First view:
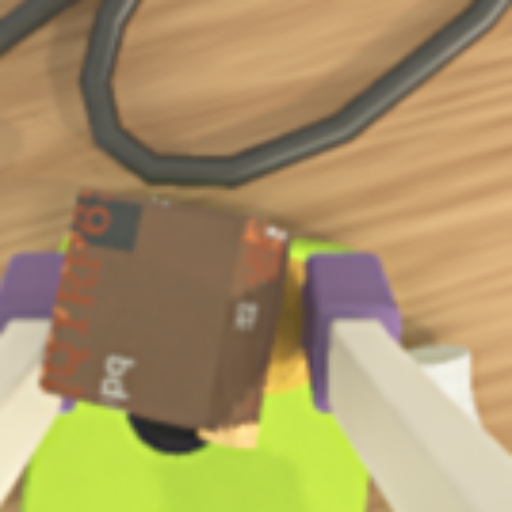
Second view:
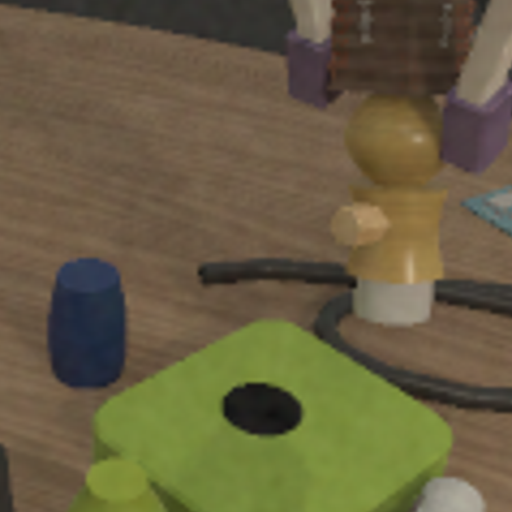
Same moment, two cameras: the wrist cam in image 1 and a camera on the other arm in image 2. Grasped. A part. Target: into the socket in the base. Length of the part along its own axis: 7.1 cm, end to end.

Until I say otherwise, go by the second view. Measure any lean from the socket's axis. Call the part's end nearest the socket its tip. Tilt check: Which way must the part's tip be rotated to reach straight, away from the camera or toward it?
The tip must be rotated 17.7° away from the camera.

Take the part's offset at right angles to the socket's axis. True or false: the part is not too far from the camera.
False

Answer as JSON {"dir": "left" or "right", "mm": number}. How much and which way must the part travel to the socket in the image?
{"dir": "left", "mm": 25.3}

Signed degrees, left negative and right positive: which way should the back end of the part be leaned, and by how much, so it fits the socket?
+8.3°
